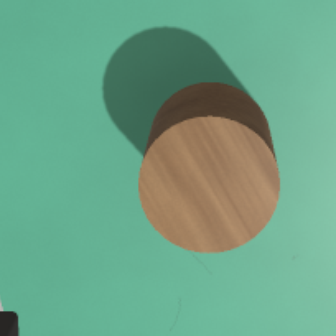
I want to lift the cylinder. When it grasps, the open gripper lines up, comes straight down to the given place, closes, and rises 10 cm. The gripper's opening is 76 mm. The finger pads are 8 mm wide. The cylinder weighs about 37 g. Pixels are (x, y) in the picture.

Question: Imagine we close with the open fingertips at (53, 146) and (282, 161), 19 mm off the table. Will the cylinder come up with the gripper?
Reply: Yes.
